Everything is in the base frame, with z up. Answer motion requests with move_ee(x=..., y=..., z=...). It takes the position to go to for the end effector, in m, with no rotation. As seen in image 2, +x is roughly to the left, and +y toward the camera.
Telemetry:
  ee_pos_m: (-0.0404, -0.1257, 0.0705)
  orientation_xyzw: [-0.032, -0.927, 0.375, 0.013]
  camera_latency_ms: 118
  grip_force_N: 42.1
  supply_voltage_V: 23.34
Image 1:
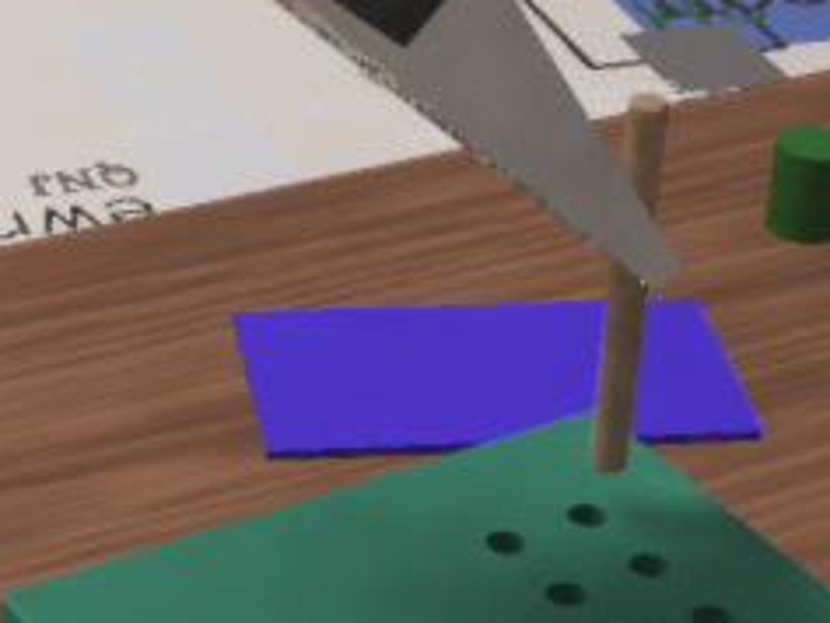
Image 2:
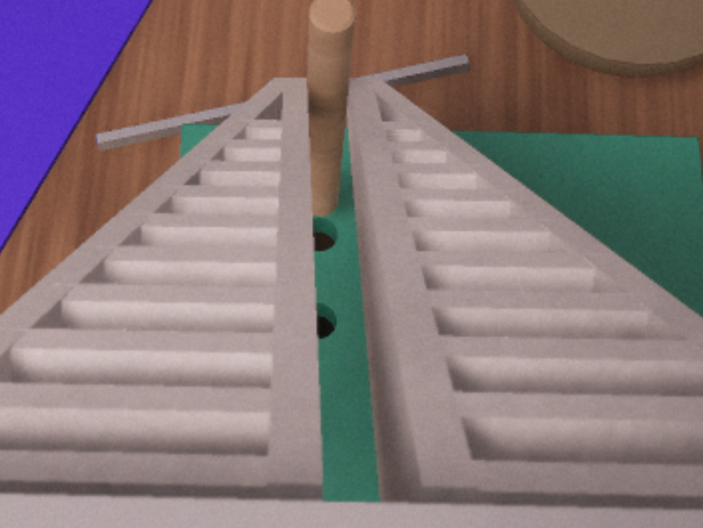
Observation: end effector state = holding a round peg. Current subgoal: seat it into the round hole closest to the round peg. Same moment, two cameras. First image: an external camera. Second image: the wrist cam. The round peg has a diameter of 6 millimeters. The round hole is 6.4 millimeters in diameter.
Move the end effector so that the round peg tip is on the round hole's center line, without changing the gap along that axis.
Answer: move_ee(x=-0.0402, y=-0.1228, z=0.0705)
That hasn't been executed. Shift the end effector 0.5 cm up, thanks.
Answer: move_ee(x=-0.0404, y=-0.1257, z=0.0755)
